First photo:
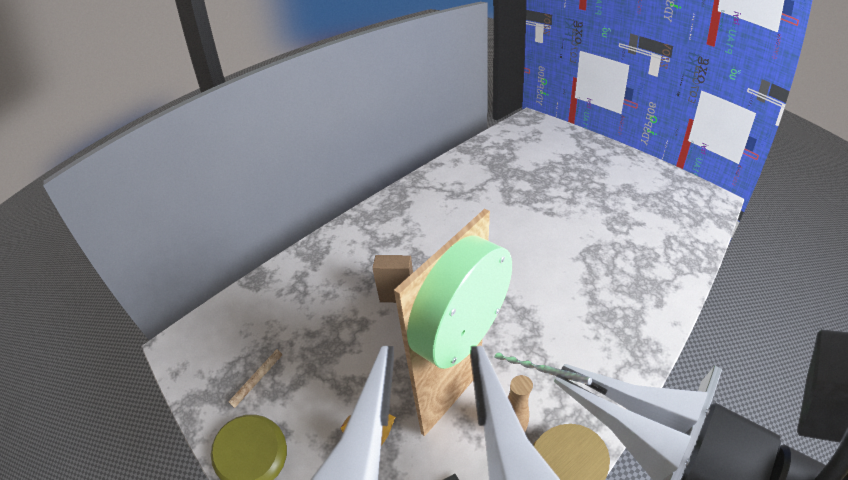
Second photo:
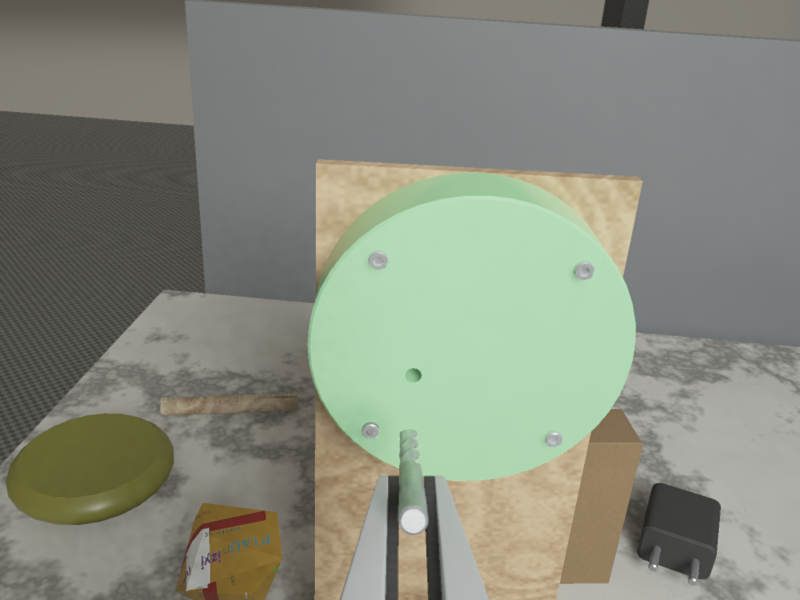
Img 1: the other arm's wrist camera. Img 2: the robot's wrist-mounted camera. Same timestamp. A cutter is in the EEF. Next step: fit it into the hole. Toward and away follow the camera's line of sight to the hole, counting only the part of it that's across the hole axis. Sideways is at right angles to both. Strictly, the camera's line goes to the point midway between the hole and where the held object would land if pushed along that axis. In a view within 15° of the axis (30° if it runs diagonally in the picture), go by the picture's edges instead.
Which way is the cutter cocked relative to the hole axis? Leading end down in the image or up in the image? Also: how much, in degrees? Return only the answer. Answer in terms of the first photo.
11° down

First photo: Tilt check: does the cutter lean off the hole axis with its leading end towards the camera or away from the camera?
Away

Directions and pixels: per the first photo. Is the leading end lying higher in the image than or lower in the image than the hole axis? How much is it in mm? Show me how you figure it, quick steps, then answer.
Leading end at (496,355), hole at (462,333)
Gap along the axis ≈ 29.3 mm
Pushed straight in, it lands at (461,334)
Its miss has a component of 2.0 px down in the image
Scale that way ≈ 1.42 px/mm
Offset = 2.0 / 1.42 = 1.4 mm
=> 1.4 mm lower

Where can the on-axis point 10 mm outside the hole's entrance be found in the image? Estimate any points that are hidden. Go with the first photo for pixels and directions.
(474,340)

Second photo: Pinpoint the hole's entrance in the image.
(413,375)

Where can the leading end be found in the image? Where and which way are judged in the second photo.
(408,434)

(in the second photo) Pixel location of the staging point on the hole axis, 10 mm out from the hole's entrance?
(413,393)

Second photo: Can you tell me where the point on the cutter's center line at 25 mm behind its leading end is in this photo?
(409,455)

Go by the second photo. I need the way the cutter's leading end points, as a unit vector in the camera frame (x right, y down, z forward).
[0.00, -0.01, 1.00]

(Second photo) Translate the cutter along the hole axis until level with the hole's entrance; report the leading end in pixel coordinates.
(407,374)

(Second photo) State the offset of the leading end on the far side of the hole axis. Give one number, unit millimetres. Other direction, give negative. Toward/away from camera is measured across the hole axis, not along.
-0.3
